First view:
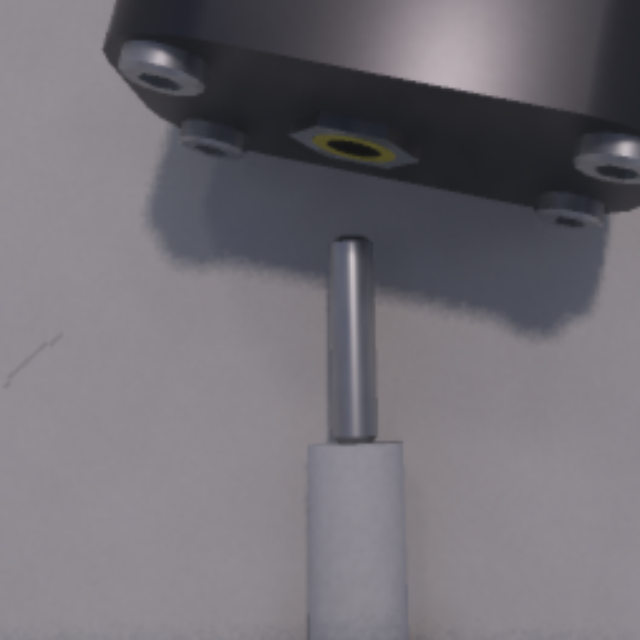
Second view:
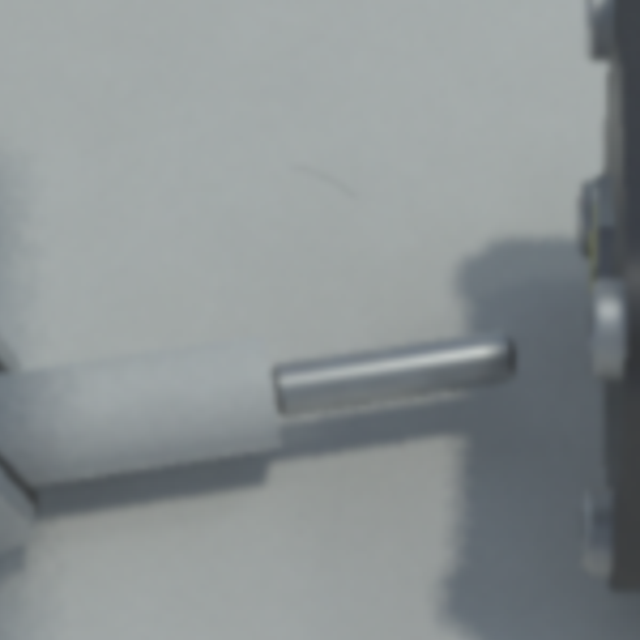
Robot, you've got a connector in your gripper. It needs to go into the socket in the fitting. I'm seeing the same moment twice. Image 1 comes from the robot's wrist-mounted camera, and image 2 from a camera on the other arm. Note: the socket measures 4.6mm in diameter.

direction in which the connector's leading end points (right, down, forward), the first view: [-0.03, -0.98, 0.21]
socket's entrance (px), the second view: (593, 250)
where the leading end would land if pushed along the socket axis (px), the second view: (589, 356)
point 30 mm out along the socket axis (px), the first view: (270, 529)
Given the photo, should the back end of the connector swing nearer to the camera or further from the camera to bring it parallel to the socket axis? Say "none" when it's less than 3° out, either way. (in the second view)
further
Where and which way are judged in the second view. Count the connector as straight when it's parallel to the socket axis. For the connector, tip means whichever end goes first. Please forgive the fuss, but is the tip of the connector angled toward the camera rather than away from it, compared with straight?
No
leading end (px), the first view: (351, 237)
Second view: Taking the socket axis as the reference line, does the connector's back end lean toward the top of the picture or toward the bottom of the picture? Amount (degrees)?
9.1° down
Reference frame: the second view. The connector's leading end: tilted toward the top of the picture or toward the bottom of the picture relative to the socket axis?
up
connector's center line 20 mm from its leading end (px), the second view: (244, 395)
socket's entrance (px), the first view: (354, 148)
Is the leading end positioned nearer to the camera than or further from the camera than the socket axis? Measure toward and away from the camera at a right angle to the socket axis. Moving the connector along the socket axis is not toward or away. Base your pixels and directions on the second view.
further
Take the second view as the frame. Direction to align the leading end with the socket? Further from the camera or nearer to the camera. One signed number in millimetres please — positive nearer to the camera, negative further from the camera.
6.6
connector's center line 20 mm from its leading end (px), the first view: (355, 467)
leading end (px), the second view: (513, 355)
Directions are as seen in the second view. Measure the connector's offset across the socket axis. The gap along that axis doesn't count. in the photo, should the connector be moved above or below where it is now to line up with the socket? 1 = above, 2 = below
1
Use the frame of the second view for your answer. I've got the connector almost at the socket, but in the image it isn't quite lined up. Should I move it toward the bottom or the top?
top
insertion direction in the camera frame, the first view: [0.20, -0.96, 0.21]
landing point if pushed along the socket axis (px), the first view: (364, 177)
